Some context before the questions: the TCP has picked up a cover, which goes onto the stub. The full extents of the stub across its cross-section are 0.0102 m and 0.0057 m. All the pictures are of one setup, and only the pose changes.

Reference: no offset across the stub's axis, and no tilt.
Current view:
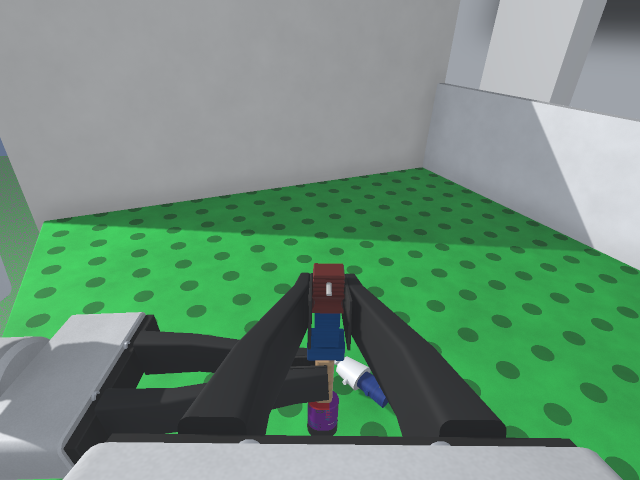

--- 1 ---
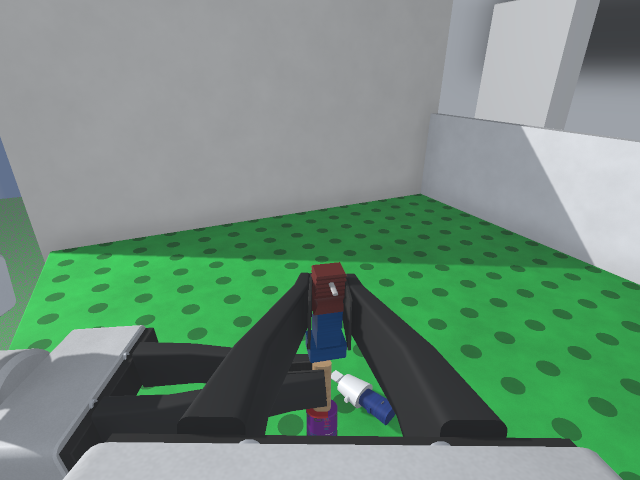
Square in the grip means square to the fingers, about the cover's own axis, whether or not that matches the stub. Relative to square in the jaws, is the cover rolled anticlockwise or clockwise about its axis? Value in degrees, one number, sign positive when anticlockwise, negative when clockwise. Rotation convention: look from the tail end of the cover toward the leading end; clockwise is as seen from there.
13

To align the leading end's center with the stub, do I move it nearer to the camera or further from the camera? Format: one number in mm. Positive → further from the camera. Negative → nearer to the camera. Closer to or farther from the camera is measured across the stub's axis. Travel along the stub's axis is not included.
0.1

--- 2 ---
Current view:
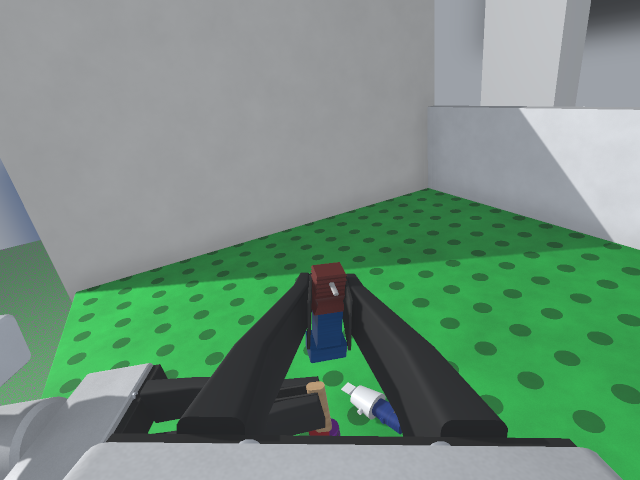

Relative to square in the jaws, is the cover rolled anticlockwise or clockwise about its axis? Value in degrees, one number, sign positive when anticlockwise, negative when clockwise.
14

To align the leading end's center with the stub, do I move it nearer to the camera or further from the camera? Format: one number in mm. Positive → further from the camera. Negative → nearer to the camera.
-0.2

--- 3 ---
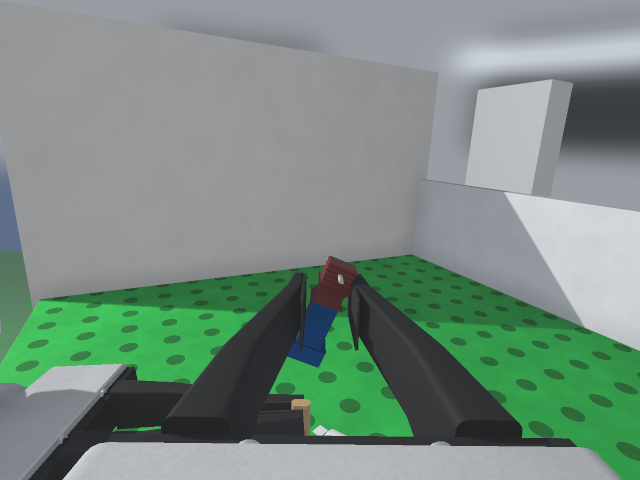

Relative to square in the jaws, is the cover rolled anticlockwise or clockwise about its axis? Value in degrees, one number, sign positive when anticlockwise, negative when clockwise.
0

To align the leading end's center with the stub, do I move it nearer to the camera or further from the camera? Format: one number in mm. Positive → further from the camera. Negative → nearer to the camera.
2.9

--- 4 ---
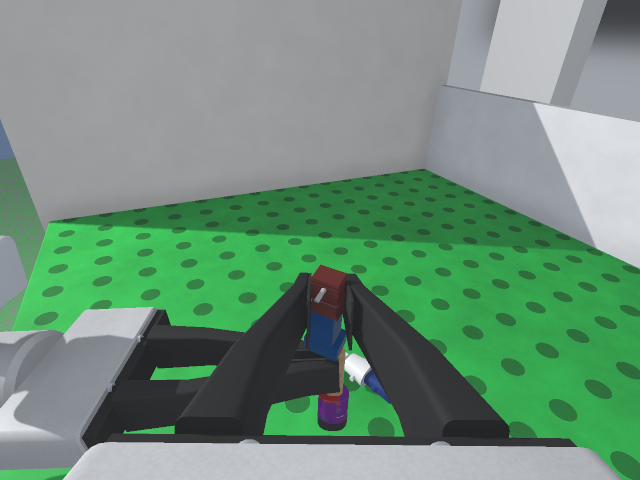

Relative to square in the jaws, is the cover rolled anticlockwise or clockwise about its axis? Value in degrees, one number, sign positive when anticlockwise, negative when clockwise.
-25

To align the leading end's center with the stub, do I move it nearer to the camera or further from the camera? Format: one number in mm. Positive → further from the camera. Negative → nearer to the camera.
0.0

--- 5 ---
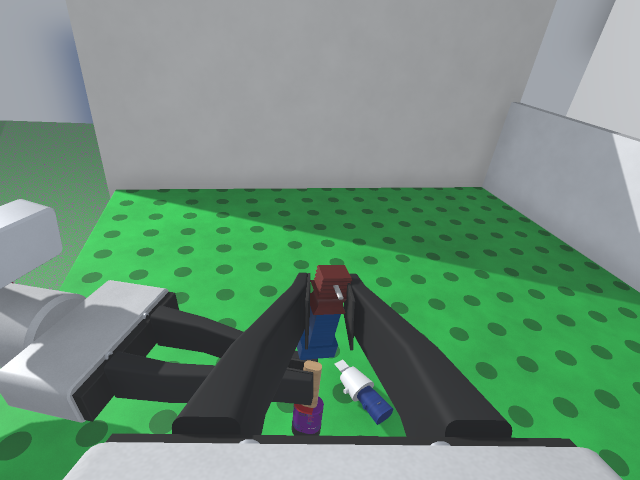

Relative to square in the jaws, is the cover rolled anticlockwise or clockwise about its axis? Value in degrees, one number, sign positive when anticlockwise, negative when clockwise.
14

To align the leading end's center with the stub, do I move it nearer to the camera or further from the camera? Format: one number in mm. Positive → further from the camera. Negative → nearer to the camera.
1.5

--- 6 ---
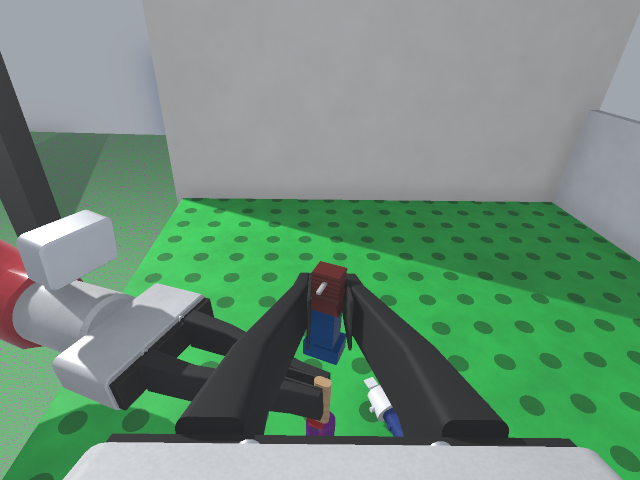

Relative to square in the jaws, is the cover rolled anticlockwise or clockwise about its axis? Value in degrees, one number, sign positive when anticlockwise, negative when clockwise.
-22

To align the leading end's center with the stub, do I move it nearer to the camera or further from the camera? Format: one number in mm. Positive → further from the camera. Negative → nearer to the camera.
0.3

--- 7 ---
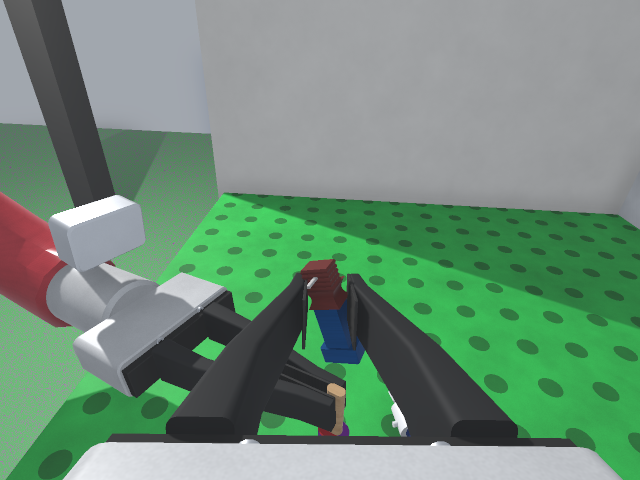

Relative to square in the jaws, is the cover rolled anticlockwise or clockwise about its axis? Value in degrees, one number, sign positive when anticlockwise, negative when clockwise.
-25

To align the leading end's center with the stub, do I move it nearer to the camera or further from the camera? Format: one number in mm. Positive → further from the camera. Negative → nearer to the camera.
-7.6
